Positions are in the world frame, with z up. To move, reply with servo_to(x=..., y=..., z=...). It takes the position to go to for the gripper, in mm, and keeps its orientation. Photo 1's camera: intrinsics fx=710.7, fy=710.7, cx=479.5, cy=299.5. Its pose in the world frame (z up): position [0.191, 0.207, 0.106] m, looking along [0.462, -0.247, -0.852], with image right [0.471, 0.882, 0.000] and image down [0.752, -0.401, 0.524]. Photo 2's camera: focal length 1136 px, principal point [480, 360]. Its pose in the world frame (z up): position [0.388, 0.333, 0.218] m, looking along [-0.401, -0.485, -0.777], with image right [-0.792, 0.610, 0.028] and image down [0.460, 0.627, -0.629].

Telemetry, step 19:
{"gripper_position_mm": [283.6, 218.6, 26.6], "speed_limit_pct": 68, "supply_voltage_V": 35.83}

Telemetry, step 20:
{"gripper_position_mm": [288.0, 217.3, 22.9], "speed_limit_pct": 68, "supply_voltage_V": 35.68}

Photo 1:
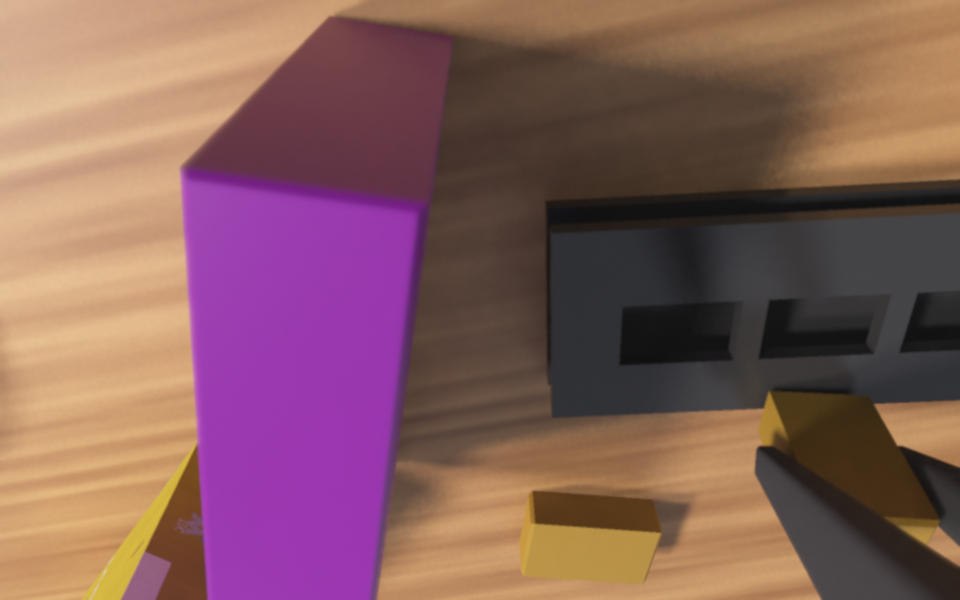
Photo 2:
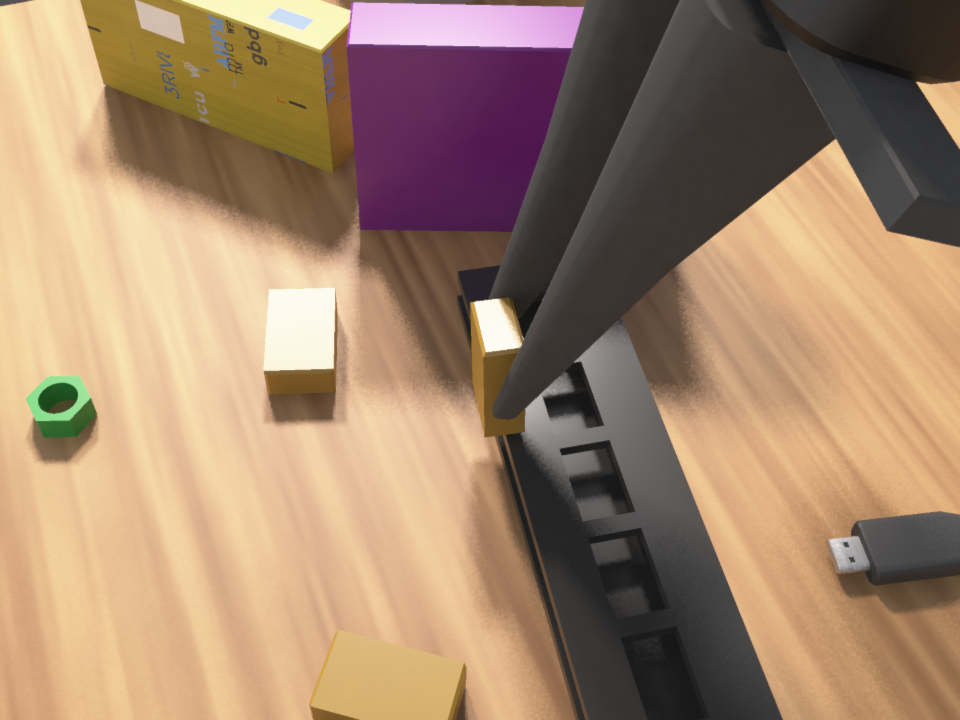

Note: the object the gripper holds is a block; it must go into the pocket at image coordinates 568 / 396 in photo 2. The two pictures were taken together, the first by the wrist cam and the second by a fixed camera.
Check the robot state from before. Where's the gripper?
[288.0, 217.3, 22.9]
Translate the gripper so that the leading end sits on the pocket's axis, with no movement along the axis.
servo_to(x=272.6, y=223.5, z=22.9)
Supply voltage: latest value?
35.68 V
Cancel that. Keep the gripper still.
servo_to(x=288.0, y=217.3, z=22.9)
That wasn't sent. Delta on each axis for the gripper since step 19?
[4.4, -1.3, -3.7]
